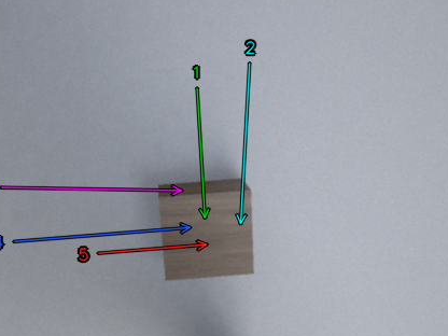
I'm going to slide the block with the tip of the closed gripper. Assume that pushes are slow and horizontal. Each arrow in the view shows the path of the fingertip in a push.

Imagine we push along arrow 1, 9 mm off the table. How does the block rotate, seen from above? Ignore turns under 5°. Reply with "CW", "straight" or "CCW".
straight
